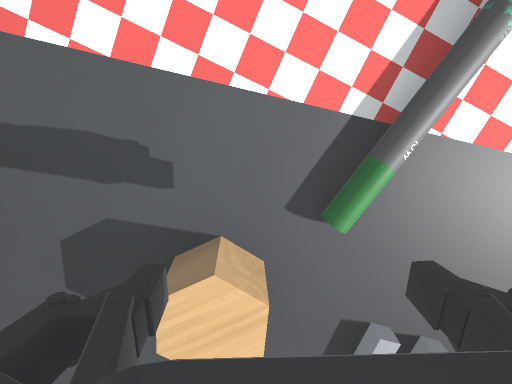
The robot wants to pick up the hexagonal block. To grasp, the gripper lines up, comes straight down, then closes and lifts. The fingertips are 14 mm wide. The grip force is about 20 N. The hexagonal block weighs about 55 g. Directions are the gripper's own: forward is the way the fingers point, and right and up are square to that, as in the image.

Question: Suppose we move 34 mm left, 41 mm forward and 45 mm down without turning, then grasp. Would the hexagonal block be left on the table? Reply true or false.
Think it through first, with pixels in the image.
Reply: Open fingertips: (128, 311) and (288, 308)
Their height above the table: 25 mm
Way in: clear.
The fingers overlap it by 14 mm from their tips.
Width at the pads: 52 mm
Once gripped, the pads press on it head-on.
Weight: about 55 g
Center of mass: (215, 302), 0 mm horizontally from the middle of where it's gripped
The pads can hold that.
Answer: false

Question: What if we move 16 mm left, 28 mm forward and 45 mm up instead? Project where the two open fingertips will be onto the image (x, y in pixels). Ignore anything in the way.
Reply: (133, 136) and (347, 137)

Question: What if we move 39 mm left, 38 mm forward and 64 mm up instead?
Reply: (77, 83) and (288, 86)

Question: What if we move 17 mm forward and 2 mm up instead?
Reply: (177, 251) and (386, 249)

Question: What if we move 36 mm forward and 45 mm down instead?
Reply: (193, 316) and (355, 313)

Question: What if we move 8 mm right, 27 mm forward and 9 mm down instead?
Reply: (202, 262) and (387, 260)

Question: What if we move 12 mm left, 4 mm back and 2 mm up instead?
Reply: (126, 283) and (379, 280)

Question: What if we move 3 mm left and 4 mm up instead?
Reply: (156, 271) and (400, 268)
